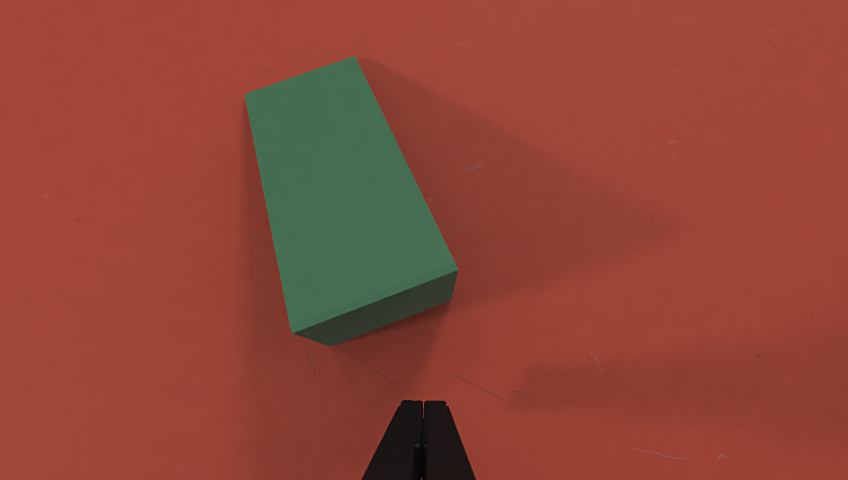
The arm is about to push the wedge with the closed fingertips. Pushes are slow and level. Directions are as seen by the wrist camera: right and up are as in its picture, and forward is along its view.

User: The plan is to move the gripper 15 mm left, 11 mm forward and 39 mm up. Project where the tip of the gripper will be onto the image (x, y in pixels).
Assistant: (371, 275)

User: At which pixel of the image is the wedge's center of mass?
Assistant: (350, 215)

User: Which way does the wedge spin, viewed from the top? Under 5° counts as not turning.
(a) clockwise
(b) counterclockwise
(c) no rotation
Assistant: c
